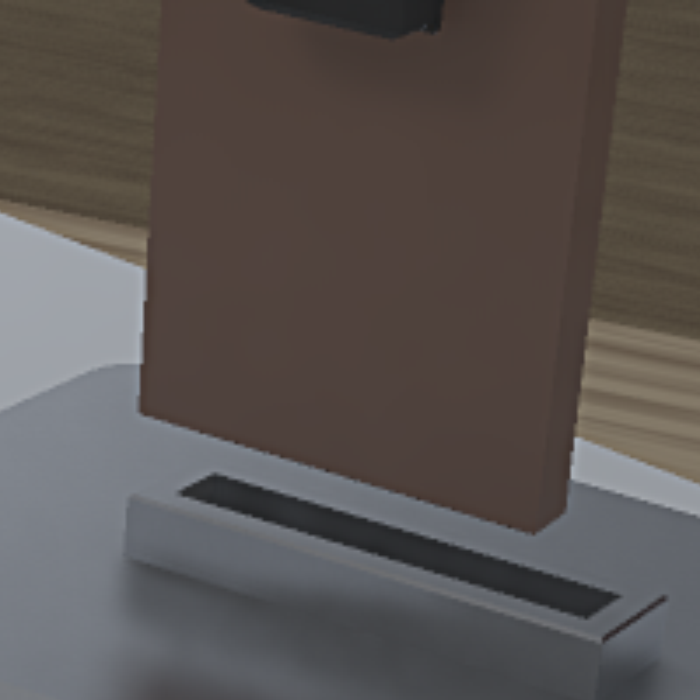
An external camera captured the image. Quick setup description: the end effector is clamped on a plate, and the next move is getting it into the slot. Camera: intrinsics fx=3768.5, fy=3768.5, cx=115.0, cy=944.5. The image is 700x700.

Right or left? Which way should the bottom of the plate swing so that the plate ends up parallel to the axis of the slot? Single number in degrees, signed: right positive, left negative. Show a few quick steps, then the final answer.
Bottom at x=347, y=463
30 mm back along its center line: x=372, y=178
If it were straight, that would be at x=378, y=173
The difference has a component of 5.6 px left
At about 10.33 px/mm, that's 5.6 / 10.33 = 0.5 mm
Its rear end leans asin(0.5 / 30) = 1° that way, so its bottom points right
So: -1

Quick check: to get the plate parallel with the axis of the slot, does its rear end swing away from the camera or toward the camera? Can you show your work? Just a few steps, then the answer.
If it were straight, the plate would be seen about 69° from end-on
It's seen about 66° from end-on
Its rear end leans 69 - 66 = 3° toward the camera, so its bottom points away from the camera
So: Away

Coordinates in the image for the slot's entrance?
x=394, y=543

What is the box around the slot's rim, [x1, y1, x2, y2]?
[174, 472, 623, 619]

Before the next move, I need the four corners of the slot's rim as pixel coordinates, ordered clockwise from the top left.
x=174, y=493, x=214, y=472, x=623, y=595, x=587, y=619

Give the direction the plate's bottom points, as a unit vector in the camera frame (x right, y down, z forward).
[-0.05, 0.85, 0.52]

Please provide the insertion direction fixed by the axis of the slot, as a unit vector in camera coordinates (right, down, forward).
[-0.07, 0.88, 0.47]

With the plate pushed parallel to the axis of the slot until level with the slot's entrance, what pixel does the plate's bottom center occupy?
x=340, y=527
